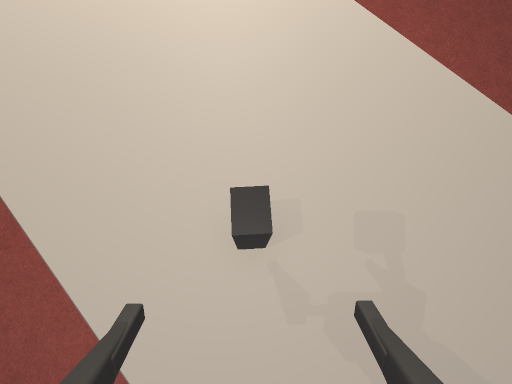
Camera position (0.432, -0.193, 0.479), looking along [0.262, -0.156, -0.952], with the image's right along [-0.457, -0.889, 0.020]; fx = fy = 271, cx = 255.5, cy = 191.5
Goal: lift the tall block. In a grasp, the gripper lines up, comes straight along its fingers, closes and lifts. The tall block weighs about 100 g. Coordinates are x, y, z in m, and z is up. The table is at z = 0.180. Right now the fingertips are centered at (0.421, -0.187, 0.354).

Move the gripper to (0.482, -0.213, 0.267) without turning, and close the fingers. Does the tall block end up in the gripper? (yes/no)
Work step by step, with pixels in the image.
Open fingertips: (188, 208) and (299, 208)
Their height above the table: 0.087 m
Way in: clear.
The fingers overlap it by 0.020 m from their tips.
Width at the pads: 0.029 m
Once gripped, the pads press on it head-on.
Weight: about 100 g
Center of mass: (250, 223)
The pads can hold that.
Answer: yes

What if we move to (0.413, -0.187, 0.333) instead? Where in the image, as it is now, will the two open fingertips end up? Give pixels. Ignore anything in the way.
(166, 323) and (348, 320)
